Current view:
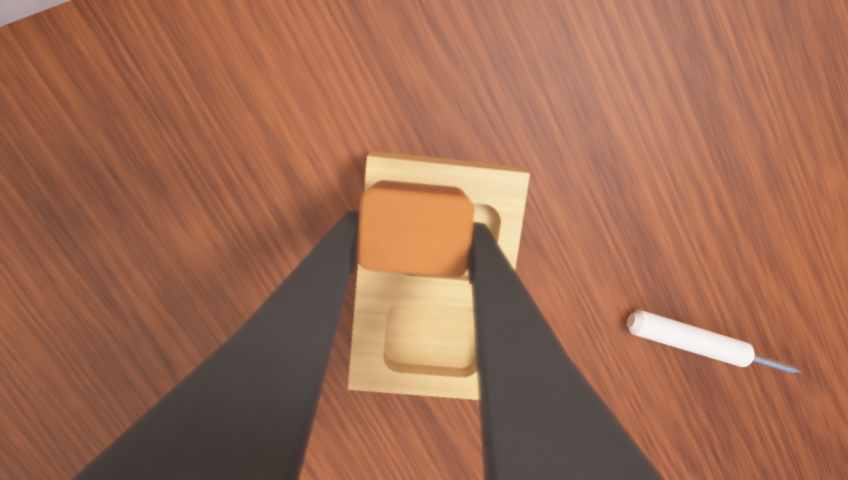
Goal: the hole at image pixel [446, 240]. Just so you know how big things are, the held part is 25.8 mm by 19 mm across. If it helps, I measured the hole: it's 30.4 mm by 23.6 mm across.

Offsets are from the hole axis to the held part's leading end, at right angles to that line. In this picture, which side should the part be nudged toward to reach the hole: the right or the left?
It should be nudged toward the right.
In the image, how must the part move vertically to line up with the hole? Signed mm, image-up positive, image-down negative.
-8 mm
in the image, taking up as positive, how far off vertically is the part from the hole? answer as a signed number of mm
+8 mm
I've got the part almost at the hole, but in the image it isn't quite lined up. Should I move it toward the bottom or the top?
bottom
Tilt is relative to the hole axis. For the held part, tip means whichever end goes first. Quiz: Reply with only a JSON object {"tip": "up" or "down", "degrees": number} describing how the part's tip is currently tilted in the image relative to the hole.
{"tip": "down", "degrees": 3}
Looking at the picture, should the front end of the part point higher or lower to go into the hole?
higher
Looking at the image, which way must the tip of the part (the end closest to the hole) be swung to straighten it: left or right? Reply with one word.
left
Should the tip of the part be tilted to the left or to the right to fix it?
The tip should be tilted to the left.
